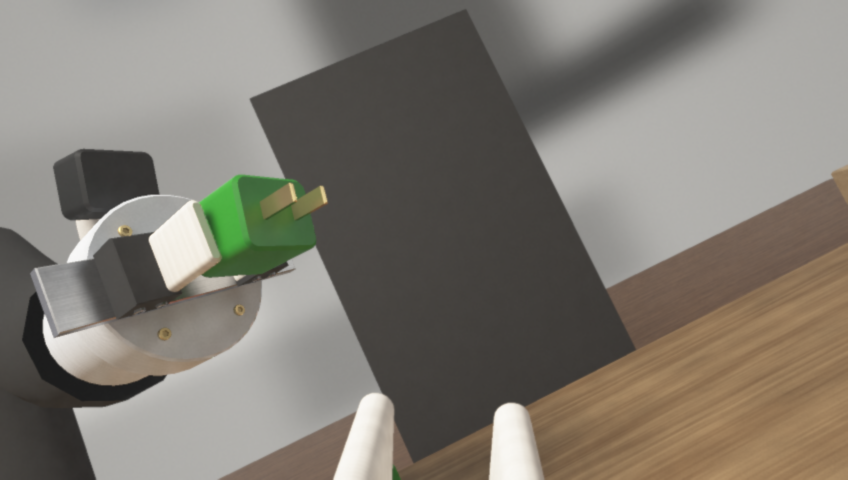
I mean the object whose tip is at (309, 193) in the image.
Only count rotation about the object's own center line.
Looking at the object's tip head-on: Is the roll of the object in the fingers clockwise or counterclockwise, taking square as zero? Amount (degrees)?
9° clockwise
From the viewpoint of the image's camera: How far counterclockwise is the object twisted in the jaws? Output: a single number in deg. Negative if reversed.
-9
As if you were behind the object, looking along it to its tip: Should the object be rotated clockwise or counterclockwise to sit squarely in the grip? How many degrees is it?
9° clockwise
